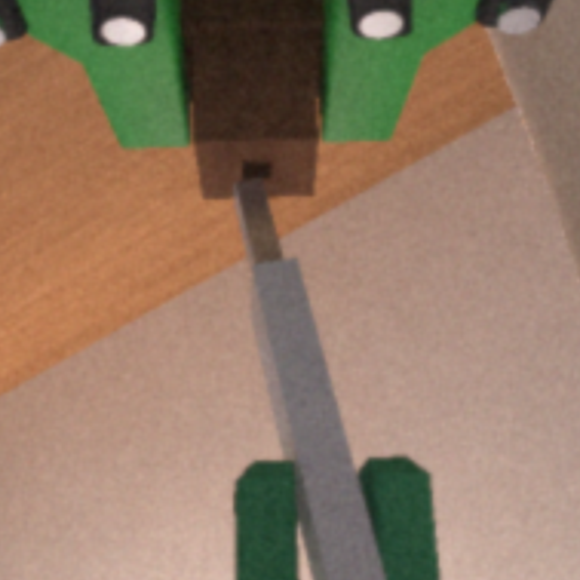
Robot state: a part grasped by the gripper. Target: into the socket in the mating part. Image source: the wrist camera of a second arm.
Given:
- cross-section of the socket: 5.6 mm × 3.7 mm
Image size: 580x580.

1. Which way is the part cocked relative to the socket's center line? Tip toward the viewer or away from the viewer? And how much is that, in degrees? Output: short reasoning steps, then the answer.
If it were straight, the part would be seen about 66° from end-on
It's seen about 56° from end-on
Its rear end leans 66 - 56 = 10° toward the viewer, so its tip points away from the viewer
So: Away, 10°
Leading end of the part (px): (248, 191)
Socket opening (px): (257, 170)
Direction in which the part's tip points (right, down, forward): [-0.23, -0.80, 0.55]
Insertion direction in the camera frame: [-0.04, -0.91, 0.41]
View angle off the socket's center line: 65°
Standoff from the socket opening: 2.7 mm
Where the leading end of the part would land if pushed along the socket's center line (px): (247, 171)
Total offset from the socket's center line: 1.2 mm
